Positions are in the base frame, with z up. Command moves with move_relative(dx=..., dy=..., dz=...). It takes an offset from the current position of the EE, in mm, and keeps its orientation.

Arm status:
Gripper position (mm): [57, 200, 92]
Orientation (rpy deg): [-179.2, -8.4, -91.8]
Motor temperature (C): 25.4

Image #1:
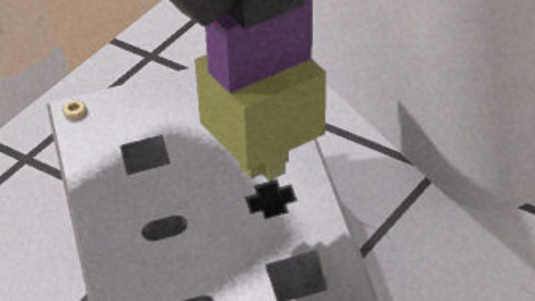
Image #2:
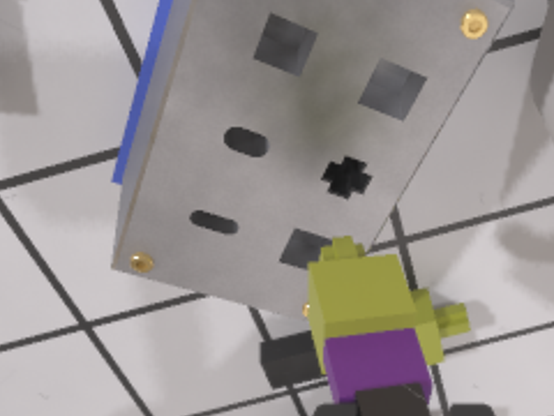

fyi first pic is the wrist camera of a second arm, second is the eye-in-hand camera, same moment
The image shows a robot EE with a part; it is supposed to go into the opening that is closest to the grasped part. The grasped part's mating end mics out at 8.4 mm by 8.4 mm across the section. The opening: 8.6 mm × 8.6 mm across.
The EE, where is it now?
[57, 200, 92]
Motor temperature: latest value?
25.4 C
